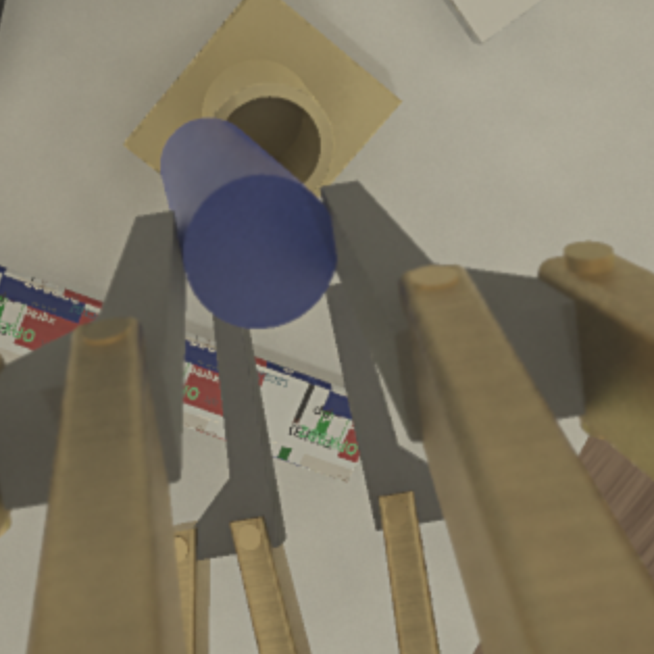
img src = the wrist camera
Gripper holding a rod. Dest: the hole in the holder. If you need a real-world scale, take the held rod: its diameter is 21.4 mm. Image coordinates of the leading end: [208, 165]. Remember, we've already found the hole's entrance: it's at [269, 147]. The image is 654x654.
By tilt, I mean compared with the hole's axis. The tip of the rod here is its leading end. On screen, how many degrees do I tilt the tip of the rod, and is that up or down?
6°, up
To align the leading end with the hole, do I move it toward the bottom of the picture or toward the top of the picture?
up
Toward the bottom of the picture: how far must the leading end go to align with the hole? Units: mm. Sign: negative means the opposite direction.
-3.3
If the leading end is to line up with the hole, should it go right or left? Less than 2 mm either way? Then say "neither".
right
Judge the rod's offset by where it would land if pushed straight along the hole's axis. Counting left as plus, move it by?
-14.0 mm
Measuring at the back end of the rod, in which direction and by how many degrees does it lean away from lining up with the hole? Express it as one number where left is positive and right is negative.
-5°
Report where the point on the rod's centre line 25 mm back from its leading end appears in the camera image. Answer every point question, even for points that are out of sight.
[220, 185]
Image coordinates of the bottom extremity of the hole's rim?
[268, 197]
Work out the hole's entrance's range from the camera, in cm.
19.5 cm
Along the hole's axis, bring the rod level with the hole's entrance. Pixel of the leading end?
[207, 161]
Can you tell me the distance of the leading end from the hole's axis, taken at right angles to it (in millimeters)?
14.4
